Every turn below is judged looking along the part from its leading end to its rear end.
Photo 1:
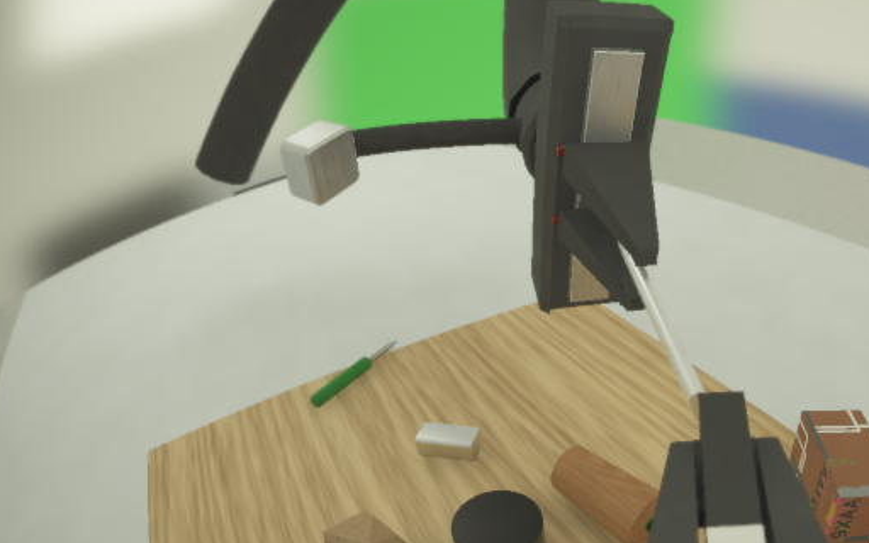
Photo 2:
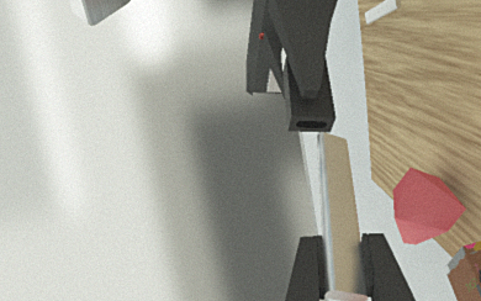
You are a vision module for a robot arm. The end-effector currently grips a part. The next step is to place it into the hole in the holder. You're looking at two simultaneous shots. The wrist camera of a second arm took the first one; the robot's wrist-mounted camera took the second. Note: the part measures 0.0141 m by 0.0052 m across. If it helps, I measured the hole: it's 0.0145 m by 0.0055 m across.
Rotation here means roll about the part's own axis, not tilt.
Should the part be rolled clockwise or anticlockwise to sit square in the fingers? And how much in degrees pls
clockwise, 22°
